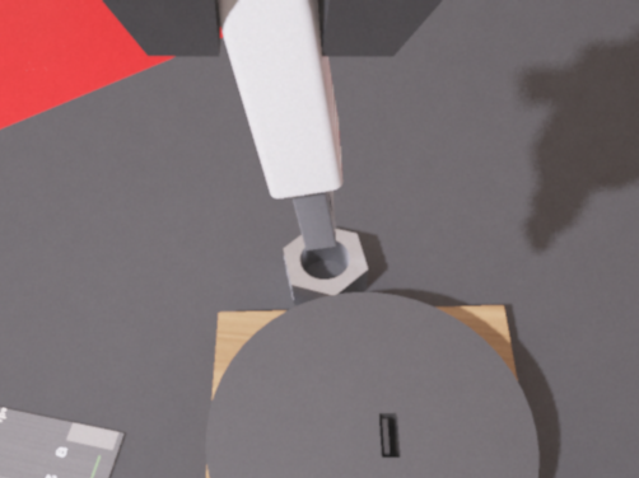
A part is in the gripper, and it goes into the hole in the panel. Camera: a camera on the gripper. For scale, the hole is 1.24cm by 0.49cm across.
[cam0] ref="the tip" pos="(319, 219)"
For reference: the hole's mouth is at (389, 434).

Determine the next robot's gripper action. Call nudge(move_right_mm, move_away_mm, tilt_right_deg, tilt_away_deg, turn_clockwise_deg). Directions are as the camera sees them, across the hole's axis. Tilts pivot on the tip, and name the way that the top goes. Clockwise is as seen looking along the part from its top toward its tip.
nudge(16.6, -2.2, 8, -6, 2)
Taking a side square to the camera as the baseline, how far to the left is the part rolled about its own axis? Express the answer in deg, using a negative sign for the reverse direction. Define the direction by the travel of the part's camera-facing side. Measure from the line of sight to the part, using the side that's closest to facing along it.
7.2
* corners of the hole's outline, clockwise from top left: (378, 412), (397, 412), (400, 457), (381, 457)
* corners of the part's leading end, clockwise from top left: (304, 193), (333, 189), (336, 247), (305, 251)
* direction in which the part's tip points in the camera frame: [0.23, 0.58, 0.78]
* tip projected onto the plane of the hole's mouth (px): (328, 419)
